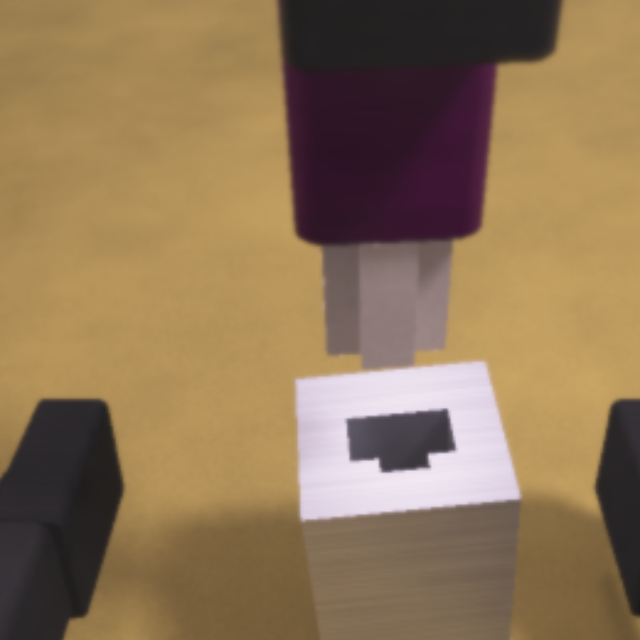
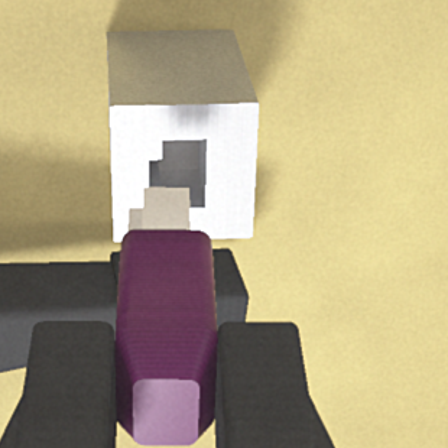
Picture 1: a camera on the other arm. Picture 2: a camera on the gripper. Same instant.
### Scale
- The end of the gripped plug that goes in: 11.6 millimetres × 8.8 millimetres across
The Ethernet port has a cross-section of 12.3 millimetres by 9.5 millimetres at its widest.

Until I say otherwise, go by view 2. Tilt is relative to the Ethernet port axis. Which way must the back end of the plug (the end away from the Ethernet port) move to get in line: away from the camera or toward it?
Toward it
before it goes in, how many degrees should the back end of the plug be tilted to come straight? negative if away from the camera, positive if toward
+2.2°
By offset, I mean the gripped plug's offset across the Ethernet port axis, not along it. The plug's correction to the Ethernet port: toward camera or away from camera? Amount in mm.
Away from camera, 2.0 mm.
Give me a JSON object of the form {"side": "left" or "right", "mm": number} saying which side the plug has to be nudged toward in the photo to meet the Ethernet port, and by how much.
{"side": "right", "mm": 3.9}
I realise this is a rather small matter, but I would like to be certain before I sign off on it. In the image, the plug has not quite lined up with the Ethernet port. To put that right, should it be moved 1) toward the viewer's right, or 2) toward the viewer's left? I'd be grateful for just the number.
1
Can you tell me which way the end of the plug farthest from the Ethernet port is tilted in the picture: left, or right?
Left
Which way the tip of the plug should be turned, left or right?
It should be turned to the left.
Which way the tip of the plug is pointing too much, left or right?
It points too much to the right.
